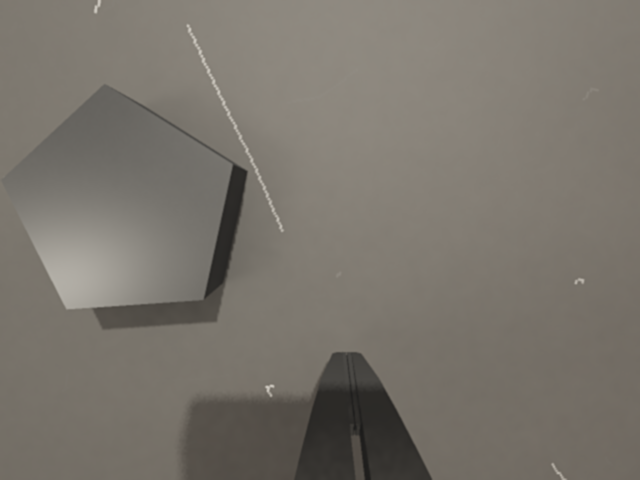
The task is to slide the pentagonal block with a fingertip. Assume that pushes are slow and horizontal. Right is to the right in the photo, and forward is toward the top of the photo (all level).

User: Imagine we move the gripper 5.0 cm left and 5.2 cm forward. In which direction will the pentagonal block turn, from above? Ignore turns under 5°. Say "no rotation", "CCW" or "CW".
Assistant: CCW

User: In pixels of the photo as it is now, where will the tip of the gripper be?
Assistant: [188, 199]

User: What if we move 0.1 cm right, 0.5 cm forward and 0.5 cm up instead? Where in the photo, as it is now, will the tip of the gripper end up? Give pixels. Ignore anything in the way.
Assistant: [352, 347]
